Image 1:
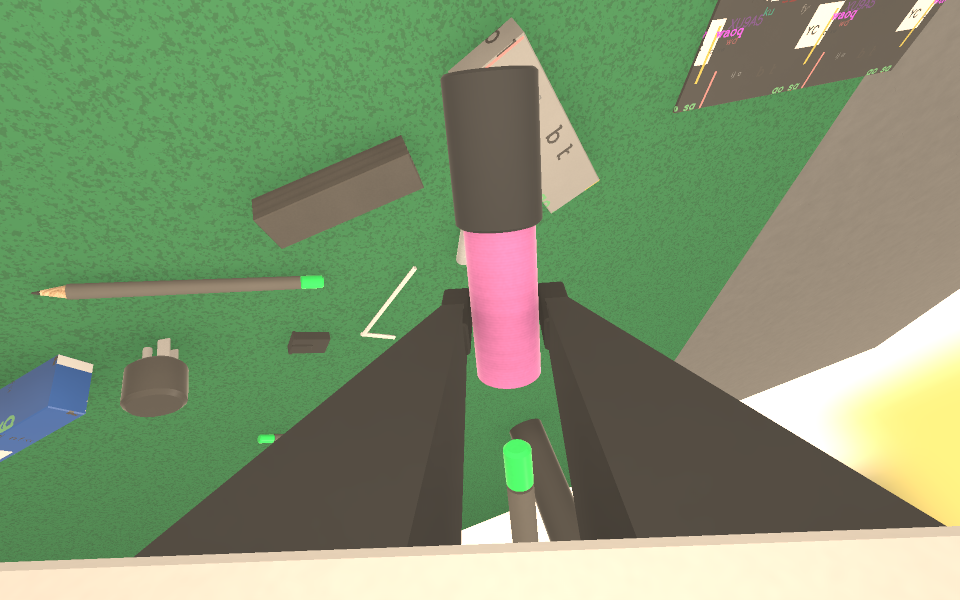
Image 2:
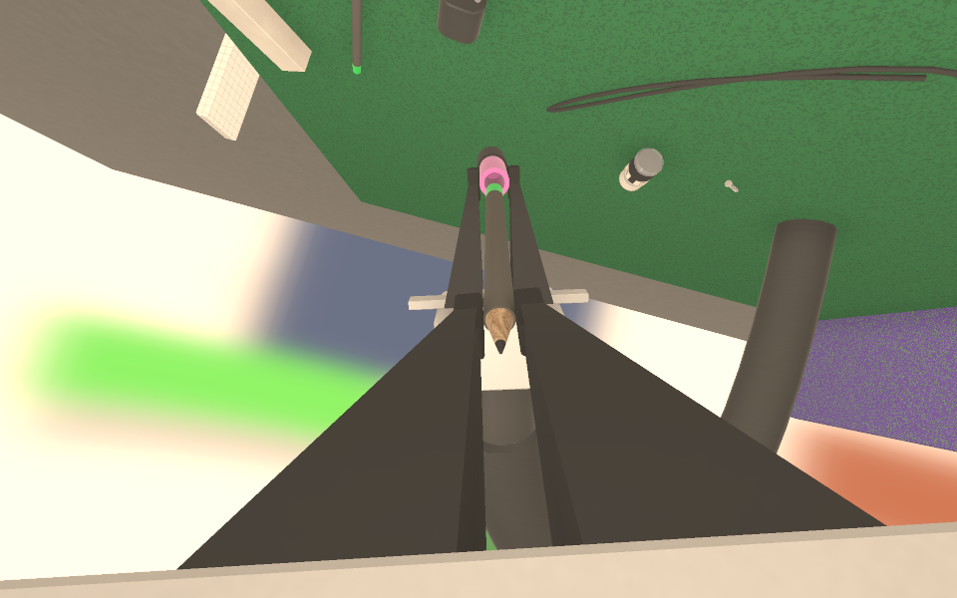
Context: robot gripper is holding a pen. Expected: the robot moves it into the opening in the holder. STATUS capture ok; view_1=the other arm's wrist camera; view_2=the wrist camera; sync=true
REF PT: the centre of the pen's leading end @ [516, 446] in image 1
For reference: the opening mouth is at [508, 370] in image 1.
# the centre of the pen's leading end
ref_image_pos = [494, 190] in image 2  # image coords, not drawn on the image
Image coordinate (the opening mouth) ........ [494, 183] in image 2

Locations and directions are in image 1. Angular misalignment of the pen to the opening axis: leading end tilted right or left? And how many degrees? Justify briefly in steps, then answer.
Leading end at [516, 446]
30 mm back along its center line: [524, 527]
If it were straight, that would be at [521, 525]
The difference has a component of 2.2 px right
At about 3.35 px/mm, that's 2.2 / 3.35 = 0.7 mm
Its rear end leans asin(0.7 / 30) = 1° that way, so its leading end points left
So: Left, 1°
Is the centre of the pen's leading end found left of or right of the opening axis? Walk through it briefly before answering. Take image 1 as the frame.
Leading end at [516, 446], opening at [508, 370]
Gap along the axis ≈ 25.2 mm
Pushed straight in, it lands at [511, 366]
Its miss has a component of 3.0 px right
Scale that way ≈ 4.0 px/mm
Offset = 3.0 / 4.0 = 0.8 mm
So: Right
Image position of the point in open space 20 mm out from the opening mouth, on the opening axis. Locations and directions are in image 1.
[513, 435]
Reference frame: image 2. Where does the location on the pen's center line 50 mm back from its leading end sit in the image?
[495, 225]
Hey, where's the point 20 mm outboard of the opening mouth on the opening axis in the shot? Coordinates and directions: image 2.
[495, 191]
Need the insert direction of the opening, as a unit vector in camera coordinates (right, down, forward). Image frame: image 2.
[0.00, -0.45, 0.89]
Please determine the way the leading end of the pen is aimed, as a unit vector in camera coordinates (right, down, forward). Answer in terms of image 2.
[0.02, -0.47, 0.88]
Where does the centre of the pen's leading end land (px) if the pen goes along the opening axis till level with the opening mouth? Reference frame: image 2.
[492, 179]
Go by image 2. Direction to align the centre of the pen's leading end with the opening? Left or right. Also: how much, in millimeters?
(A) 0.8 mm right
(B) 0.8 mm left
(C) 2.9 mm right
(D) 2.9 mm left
A
